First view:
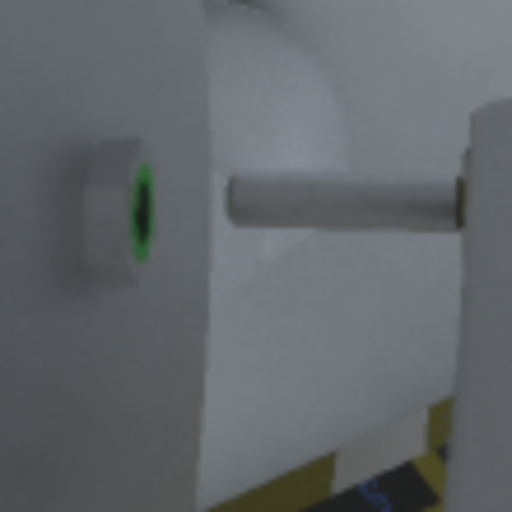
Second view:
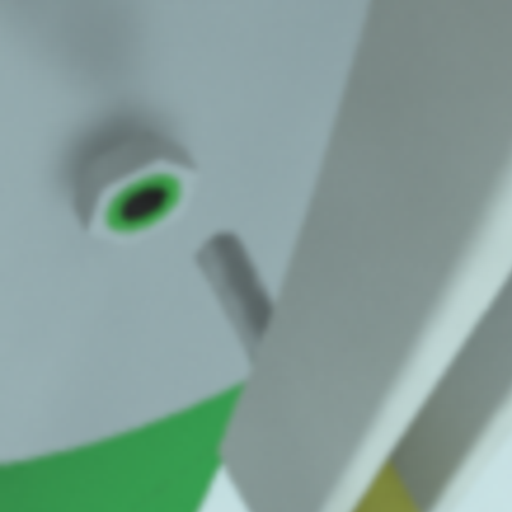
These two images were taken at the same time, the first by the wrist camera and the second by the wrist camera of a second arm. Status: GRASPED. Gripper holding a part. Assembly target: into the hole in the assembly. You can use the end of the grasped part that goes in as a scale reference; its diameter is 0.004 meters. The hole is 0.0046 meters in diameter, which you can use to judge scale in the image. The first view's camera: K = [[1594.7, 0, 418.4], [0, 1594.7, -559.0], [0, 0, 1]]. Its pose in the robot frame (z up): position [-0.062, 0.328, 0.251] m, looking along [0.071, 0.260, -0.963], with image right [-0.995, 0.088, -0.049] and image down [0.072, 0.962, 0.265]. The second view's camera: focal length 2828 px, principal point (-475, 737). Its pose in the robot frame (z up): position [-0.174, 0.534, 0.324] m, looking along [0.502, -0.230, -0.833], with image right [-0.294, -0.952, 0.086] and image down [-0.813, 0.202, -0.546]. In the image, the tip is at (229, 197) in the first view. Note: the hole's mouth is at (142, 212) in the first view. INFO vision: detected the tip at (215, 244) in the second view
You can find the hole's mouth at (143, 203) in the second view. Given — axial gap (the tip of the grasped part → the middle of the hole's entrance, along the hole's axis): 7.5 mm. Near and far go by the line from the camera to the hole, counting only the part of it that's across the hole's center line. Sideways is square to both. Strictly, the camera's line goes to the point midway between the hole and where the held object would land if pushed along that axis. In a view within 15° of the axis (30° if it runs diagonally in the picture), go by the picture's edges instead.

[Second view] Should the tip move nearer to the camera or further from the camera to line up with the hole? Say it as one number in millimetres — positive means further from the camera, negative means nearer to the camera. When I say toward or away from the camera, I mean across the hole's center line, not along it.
0.1

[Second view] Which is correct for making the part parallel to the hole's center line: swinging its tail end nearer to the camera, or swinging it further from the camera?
further

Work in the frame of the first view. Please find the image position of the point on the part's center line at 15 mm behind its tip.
(425, 202)

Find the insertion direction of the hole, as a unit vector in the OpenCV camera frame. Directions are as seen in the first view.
[-0.99, 0.07, 0.07]

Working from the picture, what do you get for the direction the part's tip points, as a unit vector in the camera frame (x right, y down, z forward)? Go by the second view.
[-0.26, -0.80, 0.54]

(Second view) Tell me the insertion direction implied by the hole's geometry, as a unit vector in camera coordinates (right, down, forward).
[-0.29, -0.81, 0.50]

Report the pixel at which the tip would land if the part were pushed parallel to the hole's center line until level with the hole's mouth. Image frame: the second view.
(179, 181)

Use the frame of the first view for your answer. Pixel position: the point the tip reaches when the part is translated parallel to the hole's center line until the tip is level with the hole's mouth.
(131, 201)

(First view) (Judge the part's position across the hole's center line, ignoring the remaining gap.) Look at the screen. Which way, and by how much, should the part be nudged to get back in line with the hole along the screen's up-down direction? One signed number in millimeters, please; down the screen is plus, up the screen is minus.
+0.8 mm

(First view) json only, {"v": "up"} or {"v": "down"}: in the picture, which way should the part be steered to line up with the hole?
{"v": "down"}
